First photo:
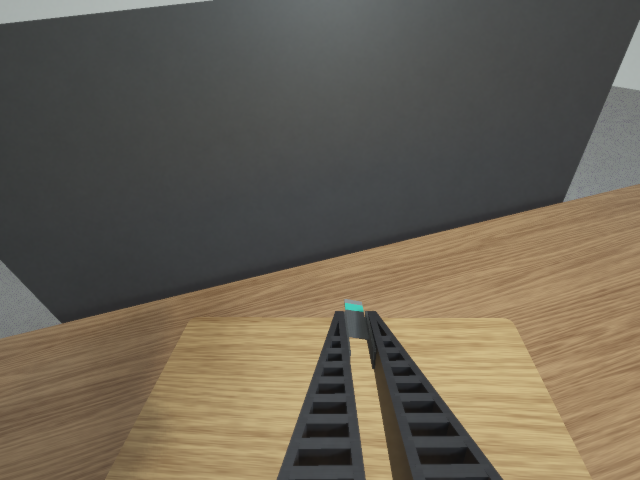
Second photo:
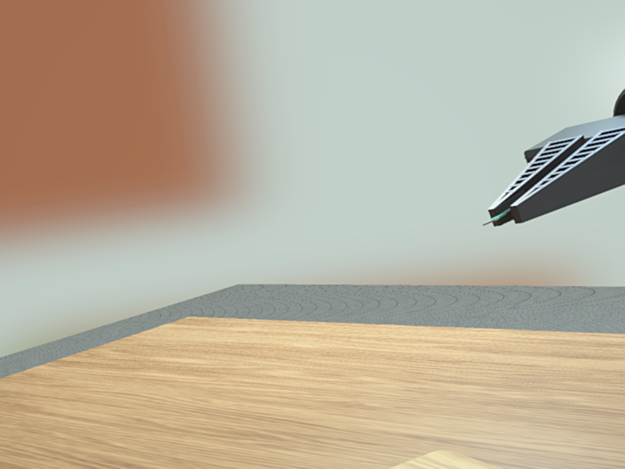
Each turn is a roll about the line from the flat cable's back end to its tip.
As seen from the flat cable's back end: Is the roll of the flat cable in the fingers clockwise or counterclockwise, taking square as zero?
Clockwise
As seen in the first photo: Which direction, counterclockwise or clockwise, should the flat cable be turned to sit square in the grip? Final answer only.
Counterclockwise
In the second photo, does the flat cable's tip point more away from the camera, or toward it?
Toward
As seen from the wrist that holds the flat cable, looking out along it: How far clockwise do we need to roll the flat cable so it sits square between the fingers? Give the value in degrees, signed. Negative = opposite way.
-12
